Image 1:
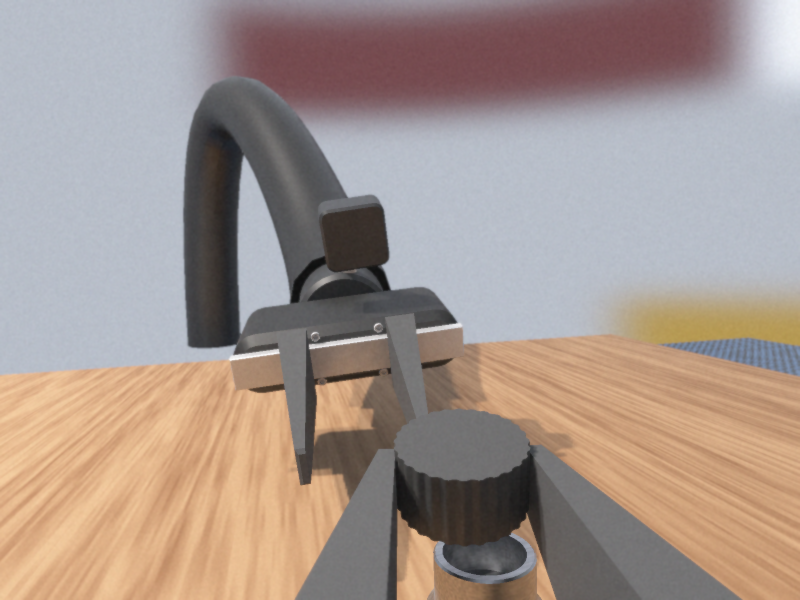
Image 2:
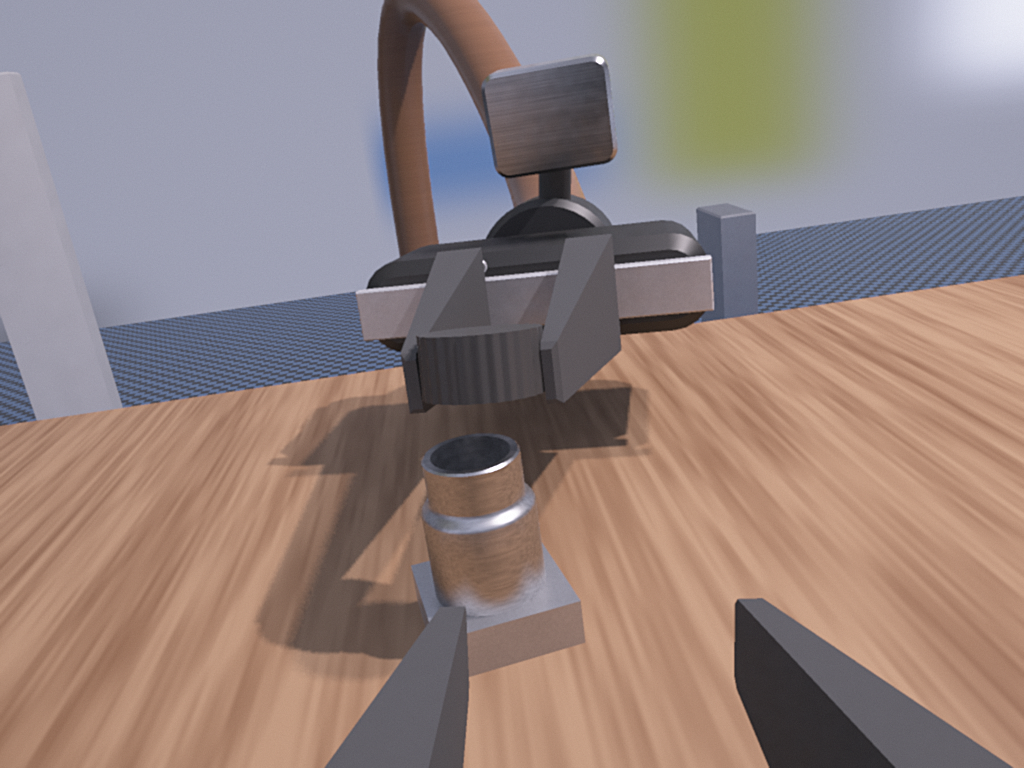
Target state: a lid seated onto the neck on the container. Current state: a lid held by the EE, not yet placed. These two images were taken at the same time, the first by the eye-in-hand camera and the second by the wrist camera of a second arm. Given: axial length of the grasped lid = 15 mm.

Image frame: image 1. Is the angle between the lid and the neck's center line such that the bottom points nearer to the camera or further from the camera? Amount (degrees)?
11.8 deg further
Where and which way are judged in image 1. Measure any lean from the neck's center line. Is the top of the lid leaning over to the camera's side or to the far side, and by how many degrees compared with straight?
To the camera's side, 11.8 degrees.
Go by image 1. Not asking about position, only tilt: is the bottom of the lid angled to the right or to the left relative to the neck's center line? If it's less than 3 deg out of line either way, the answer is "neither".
neither
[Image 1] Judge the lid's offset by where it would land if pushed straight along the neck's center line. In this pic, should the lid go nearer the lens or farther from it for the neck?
Farther
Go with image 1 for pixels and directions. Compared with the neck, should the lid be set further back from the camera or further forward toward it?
Further back
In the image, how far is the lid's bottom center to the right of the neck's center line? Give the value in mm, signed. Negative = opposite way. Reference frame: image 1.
-4.8
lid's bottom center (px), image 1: (462, 499)
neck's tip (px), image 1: (484, 551)
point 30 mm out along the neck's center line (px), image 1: (481, 425)
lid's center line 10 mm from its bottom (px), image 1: (461, 461)
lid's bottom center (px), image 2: (485, 393)
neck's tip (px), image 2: (470, 452)
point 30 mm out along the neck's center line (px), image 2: (451, 332)
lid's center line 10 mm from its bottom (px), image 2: (481, 351)
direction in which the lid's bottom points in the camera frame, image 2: [0.08, 0.99, 0.14]
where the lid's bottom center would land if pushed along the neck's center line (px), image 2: (492, 446)
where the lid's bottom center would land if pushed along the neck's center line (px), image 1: (463, 557)
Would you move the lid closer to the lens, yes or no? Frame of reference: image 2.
Yes
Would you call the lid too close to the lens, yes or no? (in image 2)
No
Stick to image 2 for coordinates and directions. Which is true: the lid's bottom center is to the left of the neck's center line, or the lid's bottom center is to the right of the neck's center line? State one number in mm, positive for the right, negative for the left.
5.5
